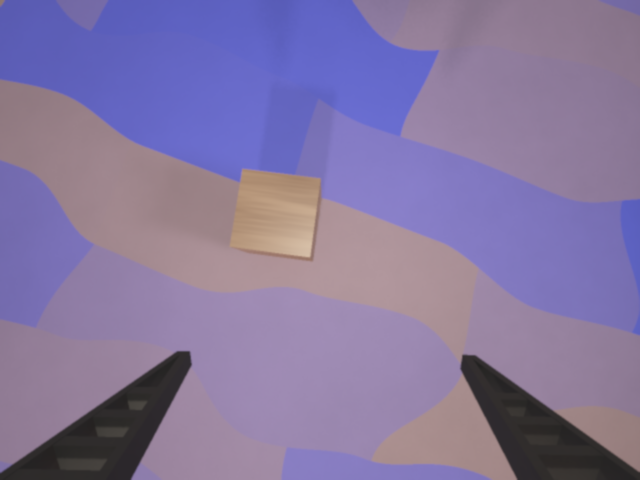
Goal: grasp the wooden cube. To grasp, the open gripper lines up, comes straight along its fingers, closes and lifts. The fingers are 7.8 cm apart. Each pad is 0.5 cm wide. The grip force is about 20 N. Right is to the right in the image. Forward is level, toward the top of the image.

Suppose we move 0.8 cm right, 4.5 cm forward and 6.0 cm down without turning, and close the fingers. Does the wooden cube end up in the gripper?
No.
